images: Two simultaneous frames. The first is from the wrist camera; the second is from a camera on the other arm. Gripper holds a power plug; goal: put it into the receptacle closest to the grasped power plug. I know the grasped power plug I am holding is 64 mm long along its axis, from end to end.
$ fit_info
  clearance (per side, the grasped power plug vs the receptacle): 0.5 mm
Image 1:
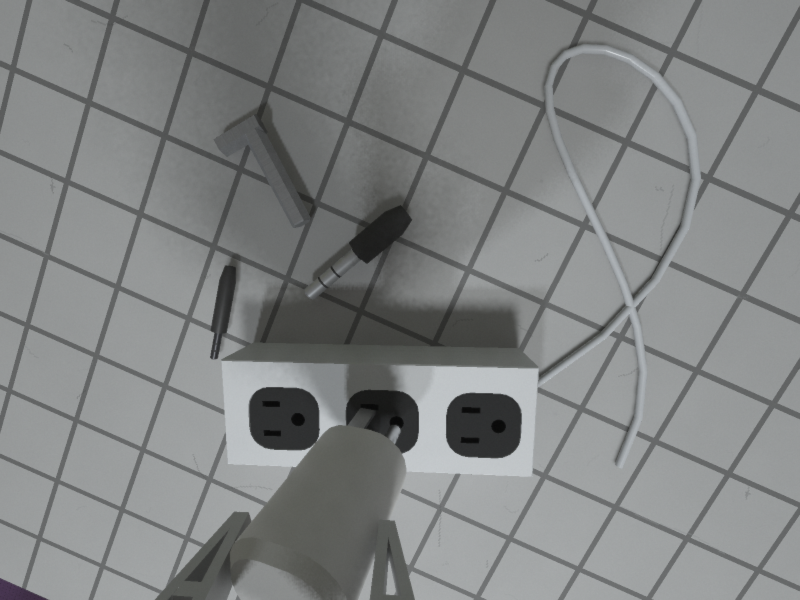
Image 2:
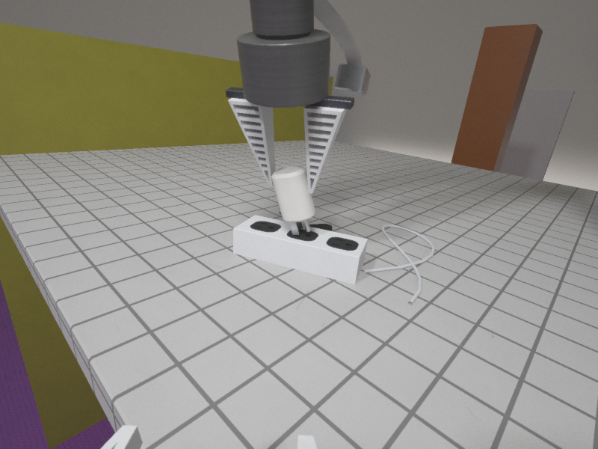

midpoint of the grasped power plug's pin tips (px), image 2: [303, 231]
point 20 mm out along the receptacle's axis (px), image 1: [375, 450]
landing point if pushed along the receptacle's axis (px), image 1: [382, 422]
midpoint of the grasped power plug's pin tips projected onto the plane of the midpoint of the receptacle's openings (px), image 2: [302, 234]
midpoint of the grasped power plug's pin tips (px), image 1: [381, 426]
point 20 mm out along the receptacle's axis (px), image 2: [304, 215]
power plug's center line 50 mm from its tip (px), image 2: [291, 184]
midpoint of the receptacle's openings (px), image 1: [382, 422]
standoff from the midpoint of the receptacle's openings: 3.3 mm
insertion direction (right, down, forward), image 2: [-0.08, 0.93, 0.36]
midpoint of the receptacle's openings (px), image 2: [302, 234]
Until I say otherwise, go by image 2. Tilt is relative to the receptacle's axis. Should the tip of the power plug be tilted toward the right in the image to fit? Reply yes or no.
no
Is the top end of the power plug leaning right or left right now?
Left
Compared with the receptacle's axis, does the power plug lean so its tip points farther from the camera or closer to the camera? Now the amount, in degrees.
farther, 5°
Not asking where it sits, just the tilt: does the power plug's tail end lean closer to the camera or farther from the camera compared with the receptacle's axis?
closer
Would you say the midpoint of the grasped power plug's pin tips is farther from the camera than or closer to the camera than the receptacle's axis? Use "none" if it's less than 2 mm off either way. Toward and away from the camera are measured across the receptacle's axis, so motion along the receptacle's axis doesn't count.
none
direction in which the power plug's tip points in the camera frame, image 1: [0.31, -0.28, 0.91]
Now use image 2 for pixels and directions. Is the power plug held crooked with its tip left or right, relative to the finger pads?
right
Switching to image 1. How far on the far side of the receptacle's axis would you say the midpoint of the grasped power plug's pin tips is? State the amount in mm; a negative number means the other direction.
0.0
